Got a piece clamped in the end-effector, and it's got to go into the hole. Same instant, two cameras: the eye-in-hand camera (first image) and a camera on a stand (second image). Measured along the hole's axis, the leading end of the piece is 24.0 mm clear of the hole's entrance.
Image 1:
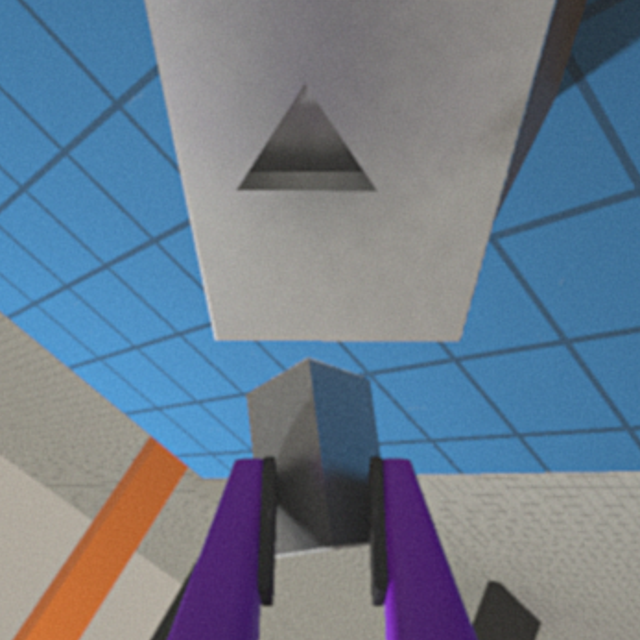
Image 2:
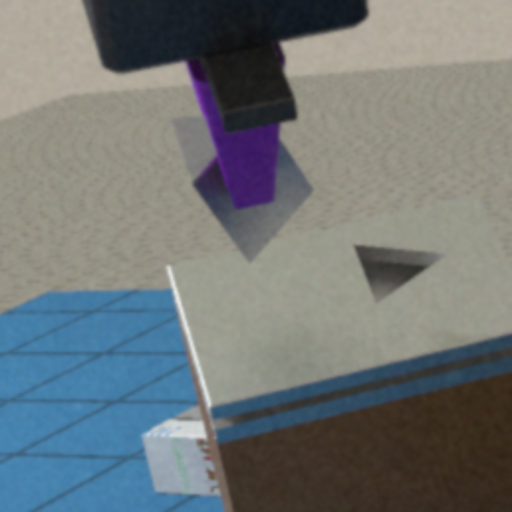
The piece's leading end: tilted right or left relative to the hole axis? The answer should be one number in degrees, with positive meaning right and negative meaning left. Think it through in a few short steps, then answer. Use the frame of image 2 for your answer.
Leading end at (264, 218)
30 mm back along its center line: (209, 140)
If it were straight, that would be at (245, 116)
The difference has a component of 39.1 px left
At about 4.37 px/mm, that's 39.1 / 4.37 = 8.9 mm
Its tail end leans asin(8.9 / 30) = 17° that way, so its leading end points right
Final answer: 17

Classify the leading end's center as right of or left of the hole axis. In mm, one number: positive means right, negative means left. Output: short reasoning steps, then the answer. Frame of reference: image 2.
Leading end at (264, 218), hole at (392, 267)
Gap along the axis ≈ 24.0 mm
Pushed straight in, it lands at (277, 295)
Its miss has a component of 117.6 px left
Scale that way ≈ 4.09 px/mm
Offset = 117.6 / 4.09 = 28.8 mm
Final answer: -28.8

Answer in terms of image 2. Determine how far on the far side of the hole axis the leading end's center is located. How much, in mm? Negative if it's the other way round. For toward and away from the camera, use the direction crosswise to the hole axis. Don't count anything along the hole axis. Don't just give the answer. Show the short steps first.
Image 2: leading end at (264, 218), hole at (392, 267)
Image 1: leading end at (308, 375), hole at (306, 158)
Let g be the gap along the axis, d the offset away from image 2's camera, and s the offset to the right in image 2
s ≈ -28.7 mm
In image 2 it looks 15.7 mm out along the axis: 0.78 g + 0.63 d + 0.02 s = 15.7
In image 1 it looks 1.0 mm across the axis (right is positive): -0.99 d + 0.1 s = 1.0
Solving: g = 24.0 mm, d = -3.9 mm
Final answer: -3.9

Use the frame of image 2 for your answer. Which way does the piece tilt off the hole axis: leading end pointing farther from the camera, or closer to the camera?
farther

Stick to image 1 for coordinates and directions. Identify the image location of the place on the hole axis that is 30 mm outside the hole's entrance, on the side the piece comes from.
(303, 303)

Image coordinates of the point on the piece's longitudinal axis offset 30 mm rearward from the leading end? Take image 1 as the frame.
(328, 541)

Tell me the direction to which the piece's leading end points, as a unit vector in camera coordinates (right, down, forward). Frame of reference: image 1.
[-0.13, -0.97, 0.20]

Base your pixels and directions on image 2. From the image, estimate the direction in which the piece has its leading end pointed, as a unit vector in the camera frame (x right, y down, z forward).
[0.34, 0.54, 0.77]

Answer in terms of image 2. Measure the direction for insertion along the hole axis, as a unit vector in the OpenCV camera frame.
[0.08, 0.74, 0.67]

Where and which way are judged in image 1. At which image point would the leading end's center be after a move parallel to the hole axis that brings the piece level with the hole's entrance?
(309, 273)

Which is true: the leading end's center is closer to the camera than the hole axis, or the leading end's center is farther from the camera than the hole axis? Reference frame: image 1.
farther
